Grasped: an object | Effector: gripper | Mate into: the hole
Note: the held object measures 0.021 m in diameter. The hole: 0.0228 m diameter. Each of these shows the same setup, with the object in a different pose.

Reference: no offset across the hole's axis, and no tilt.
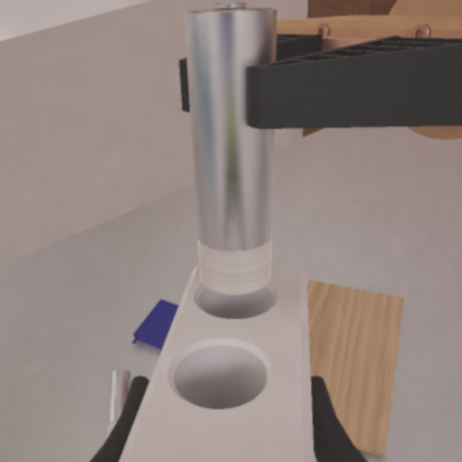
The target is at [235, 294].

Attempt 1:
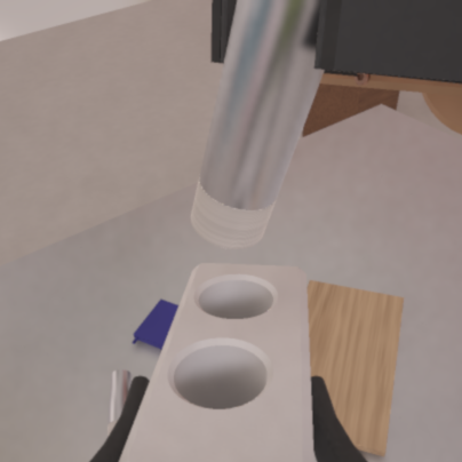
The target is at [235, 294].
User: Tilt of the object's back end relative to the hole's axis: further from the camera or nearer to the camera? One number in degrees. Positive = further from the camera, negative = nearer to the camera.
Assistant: -17
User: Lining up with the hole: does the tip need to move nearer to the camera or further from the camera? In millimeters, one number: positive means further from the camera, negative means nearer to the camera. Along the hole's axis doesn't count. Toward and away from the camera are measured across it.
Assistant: -0.4
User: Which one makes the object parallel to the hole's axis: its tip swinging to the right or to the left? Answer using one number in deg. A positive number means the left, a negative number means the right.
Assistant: -14
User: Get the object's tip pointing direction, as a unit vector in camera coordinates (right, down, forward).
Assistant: [-0.20, 0.68, 0.70]
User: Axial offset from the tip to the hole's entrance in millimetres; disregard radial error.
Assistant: 23.3 mm

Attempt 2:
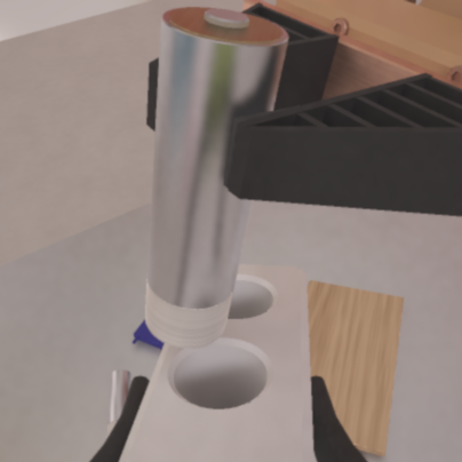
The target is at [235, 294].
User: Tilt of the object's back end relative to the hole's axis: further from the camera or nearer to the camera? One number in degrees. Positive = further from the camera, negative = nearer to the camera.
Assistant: -12
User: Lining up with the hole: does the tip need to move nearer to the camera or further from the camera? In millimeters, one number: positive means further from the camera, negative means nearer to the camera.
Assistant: 20.8
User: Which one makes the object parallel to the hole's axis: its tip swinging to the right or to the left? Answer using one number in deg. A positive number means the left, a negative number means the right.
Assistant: -9
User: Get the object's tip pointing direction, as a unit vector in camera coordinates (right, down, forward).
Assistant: [-0.14, 0.75, 0.64]
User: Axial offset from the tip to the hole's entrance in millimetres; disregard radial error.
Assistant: 7.0 mm

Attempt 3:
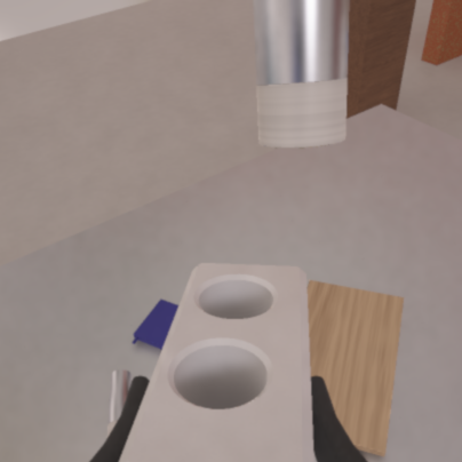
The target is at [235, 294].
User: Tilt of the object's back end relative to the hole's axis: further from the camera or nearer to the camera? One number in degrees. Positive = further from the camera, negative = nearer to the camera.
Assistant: 6
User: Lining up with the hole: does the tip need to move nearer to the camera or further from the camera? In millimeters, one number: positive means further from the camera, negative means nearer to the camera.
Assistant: 3.3
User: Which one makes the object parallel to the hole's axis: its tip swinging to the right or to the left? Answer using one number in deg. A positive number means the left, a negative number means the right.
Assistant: 3
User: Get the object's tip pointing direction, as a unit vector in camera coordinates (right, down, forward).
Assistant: [0.07, 0.92, 0.38]
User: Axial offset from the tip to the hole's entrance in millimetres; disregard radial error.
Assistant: 47.0 mm

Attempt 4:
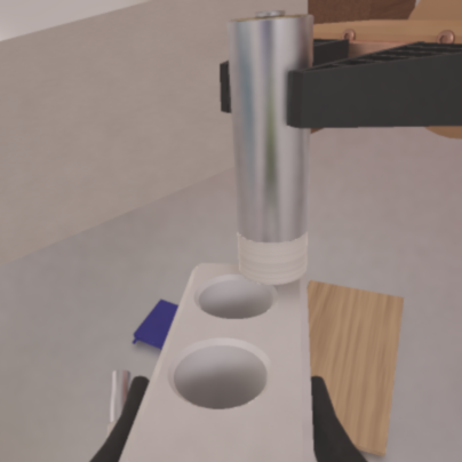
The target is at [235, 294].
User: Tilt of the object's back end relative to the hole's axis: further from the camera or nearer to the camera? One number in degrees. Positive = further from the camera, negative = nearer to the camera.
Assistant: 0
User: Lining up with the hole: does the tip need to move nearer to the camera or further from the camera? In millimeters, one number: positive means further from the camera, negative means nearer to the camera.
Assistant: -8.9
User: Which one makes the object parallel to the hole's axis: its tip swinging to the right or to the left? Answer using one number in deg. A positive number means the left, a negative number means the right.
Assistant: 2
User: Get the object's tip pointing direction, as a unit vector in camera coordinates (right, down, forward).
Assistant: [0.06, 0.88, 0.48]
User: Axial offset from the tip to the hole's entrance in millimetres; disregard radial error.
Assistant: 4.3 mm

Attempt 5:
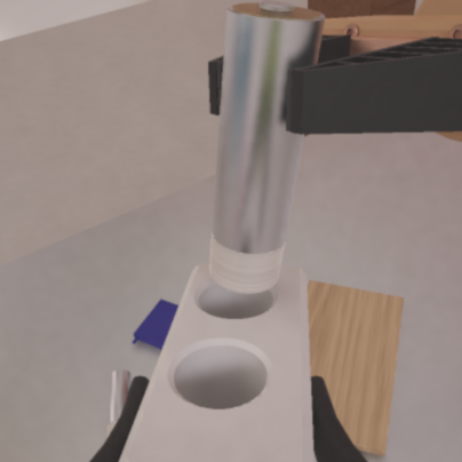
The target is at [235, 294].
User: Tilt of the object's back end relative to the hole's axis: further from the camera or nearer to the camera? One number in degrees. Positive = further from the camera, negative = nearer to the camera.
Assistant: -7
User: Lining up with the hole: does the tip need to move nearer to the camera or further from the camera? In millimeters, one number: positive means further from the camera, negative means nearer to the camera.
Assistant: -2.0
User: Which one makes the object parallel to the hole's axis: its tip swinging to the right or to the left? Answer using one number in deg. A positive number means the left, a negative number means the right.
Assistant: -6
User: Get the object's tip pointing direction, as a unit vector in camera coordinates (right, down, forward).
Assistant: [-0.07, 0.80, 0.59]
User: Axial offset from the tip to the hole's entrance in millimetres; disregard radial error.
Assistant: 6.7 mm

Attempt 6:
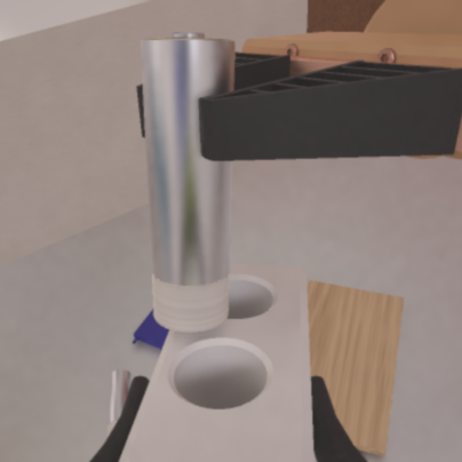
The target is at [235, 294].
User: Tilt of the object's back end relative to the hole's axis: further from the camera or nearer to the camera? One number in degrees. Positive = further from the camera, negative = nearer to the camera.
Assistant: 5
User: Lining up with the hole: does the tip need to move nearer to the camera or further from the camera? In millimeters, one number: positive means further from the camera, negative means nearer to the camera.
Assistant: 10.5
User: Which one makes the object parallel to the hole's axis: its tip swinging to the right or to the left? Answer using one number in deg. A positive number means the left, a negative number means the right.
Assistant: -3
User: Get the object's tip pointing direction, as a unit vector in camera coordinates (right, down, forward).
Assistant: [-0.01, 0.91, 0.41]
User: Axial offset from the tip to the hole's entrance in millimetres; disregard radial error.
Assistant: 1.1 mm

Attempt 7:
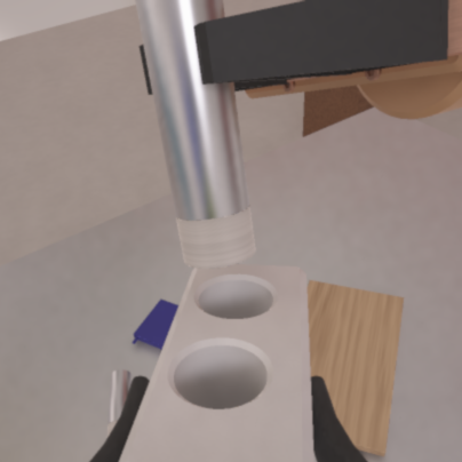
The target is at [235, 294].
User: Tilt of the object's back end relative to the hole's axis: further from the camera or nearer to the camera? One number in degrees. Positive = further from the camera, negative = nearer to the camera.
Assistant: 9
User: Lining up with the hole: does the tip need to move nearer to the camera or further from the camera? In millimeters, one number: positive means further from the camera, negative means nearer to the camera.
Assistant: -0.2
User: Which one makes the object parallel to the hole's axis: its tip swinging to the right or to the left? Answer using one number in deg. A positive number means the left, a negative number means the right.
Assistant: 7
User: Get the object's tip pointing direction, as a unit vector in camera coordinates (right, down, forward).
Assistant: [0.15, 0.93, 0.34]
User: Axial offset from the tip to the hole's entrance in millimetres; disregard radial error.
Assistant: 13.3 mm
